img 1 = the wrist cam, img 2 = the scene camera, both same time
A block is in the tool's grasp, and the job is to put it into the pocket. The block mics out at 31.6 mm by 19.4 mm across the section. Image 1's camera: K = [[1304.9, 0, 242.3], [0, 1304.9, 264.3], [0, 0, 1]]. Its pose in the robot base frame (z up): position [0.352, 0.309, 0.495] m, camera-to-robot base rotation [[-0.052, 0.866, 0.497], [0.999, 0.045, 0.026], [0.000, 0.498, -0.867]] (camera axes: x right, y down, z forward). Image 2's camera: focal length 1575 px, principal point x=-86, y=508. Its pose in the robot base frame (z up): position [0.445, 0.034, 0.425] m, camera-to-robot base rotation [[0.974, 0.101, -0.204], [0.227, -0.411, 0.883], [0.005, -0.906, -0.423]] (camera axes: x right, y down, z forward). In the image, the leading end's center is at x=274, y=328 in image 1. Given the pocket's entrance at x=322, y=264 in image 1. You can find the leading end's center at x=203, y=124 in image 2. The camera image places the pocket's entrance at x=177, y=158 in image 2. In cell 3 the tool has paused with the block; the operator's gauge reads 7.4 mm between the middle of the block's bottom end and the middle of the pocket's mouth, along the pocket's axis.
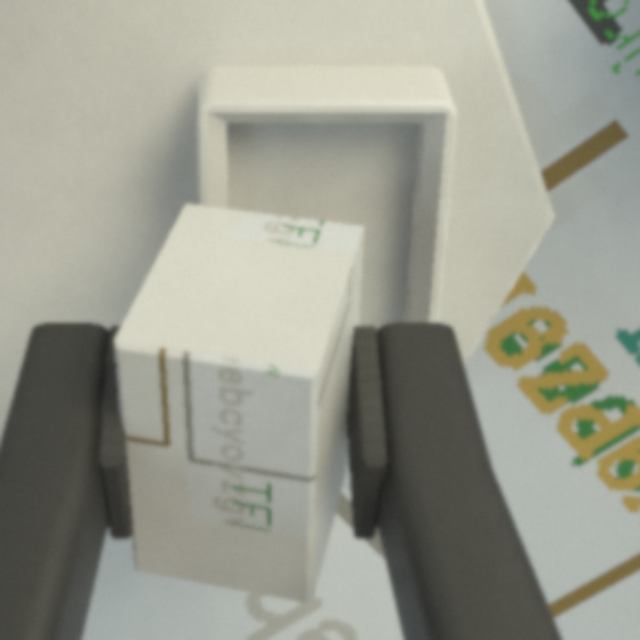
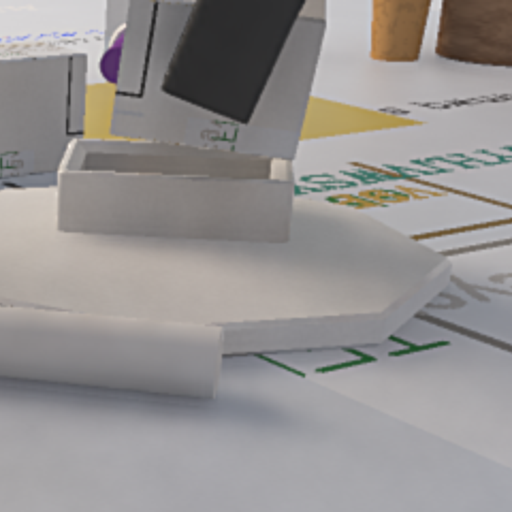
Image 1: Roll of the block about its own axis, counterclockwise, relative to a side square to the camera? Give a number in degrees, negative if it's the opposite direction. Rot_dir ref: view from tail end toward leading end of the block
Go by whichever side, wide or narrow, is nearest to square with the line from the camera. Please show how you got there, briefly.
Across its leading end, its midline runs from x=196, y=317 to x=354, y=340
Square to the camera, that would run from x=198, y=300 to x=350, y=357
So it's rolled about 16° counterclockwise
Final answer: 16

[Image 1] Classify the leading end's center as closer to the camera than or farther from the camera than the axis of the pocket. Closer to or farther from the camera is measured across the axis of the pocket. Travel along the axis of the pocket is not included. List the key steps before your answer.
Image 1: leading end at x=274, y=328, pocket at x=322, y=264
Image 2: leading end at x=203, y=124, pocket at x=177, y=158
Let g be the gap along the axis, d the offset away from image 1's camera, and s the offset to the right in image 1
s ≈ -6.0 mm
In image 1 it looks 6.6 mm out along the axis: 0.5 g + 0.86 d + 0.03 s = 6.6
In image 2 it looks 6.0 mm out along the axis: 0.98 g + 0.02 d + 0.21 s = 6.0
Solving: g = 7.3 mm, d = 3.6 mm
Final answer: farther

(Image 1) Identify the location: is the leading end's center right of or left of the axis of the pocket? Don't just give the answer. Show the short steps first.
Leading end at x=274, y=328, pocket at x=322, y=264
Gap along the axis ≈ 7.4 mm
Pushed straight in, it lands at x=273, y=295
Its miss has a component of 50.8 px left
Scale that way ≈ 8.51 px/mm
Offset = 50.8 / 8.51 = 6.0 mm
Final answer: left

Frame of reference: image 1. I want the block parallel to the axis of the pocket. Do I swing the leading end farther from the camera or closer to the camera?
farther

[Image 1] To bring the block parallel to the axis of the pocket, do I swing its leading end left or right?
left

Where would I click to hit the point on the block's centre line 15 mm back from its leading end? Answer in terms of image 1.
x=242, y=415

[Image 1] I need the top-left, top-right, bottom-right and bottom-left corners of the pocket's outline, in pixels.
x=226, y=129, x=427, y=129, x=407, y=385, x=227, y=385

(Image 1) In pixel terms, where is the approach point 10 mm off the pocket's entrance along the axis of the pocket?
x=326, y=310

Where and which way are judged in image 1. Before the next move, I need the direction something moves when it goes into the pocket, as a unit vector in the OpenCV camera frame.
[0.00, -0.50, 0.87]

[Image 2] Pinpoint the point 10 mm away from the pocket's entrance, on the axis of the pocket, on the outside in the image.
x=181, y=102

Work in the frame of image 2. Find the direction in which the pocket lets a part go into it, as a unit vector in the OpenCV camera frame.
[0.00, 0.91, 0.42]

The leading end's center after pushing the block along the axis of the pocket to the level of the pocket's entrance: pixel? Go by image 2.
x=200, y=166

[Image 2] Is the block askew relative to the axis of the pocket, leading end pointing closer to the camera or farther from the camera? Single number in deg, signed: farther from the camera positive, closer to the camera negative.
14

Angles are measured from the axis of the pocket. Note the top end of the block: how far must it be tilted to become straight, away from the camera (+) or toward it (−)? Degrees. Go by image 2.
14°

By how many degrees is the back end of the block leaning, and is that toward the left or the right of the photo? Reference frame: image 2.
6°, toward the right.

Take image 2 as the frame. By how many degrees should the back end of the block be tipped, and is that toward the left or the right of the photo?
6°, toward the left.

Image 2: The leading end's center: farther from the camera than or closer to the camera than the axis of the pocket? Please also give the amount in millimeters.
5.7 mm closer

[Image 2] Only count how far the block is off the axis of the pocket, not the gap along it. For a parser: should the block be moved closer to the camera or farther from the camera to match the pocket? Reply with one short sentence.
It should be moved farther from the camera.
